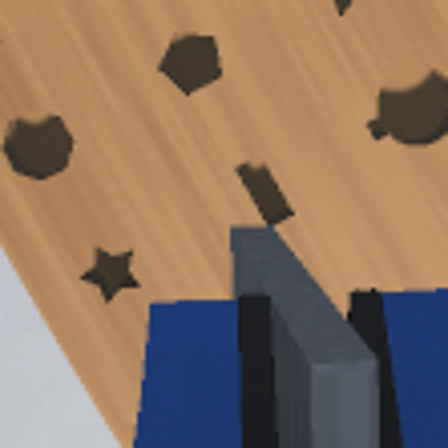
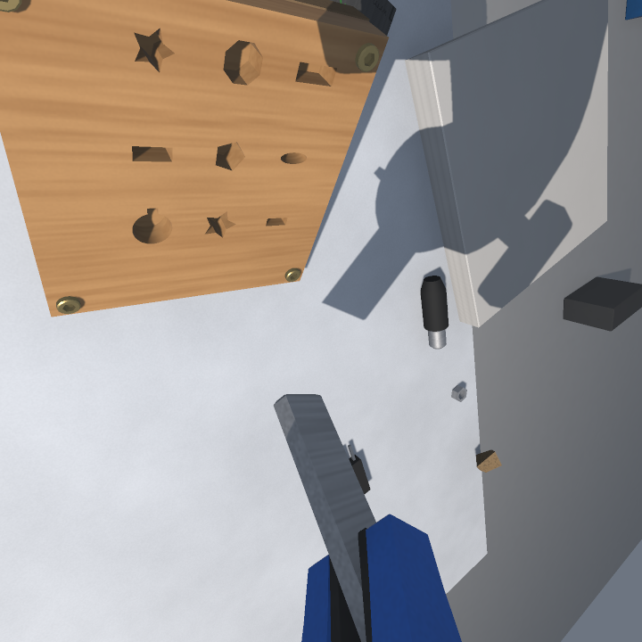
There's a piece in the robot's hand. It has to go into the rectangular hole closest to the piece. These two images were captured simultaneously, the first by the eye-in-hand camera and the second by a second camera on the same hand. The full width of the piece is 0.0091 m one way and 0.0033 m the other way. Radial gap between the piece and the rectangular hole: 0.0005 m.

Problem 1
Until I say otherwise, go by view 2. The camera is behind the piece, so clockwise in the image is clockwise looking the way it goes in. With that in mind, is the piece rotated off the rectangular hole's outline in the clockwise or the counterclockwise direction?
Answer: It's rotated off in the clockwise direction.
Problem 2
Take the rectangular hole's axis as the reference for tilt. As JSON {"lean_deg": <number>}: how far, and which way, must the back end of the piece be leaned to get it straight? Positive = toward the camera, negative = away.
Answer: {"lean_deg": 3}
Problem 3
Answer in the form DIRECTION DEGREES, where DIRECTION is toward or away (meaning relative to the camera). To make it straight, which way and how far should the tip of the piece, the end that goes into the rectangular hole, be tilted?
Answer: away 3
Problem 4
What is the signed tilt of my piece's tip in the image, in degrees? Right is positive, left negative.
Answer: 4°
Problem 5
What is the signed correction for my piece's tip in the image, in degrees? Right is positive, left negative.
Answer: -4°
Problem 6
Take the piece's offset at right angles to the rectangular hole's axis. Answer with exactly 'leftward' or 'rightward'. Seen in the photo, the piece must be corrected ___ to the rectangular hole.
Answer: leftward
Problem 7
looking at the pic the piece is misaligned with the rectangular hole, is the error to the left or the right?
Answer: to the right
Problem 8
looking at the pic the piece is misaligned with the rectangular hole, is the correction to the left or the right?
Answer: to the left
